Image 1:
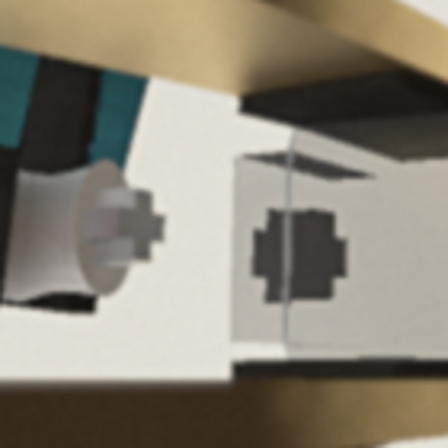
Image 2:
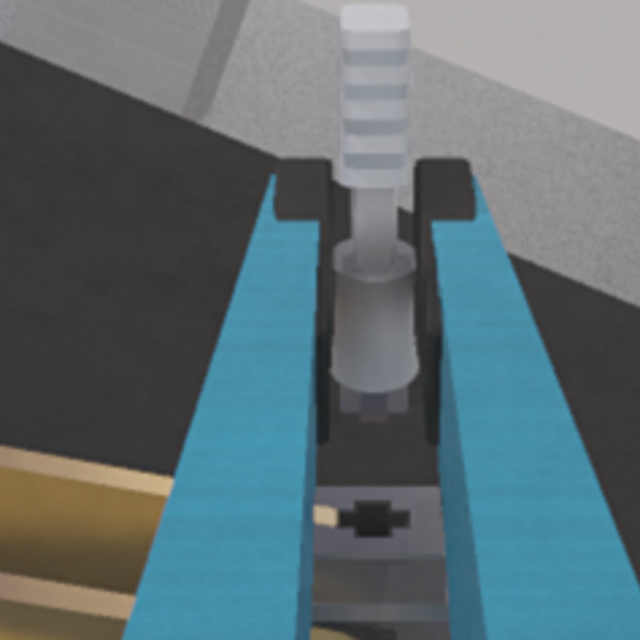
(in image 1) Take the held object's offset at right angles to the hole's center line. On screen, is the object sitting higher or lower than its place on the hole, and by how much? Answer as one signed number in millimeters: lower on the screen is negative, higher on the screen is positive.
+3.7 mm
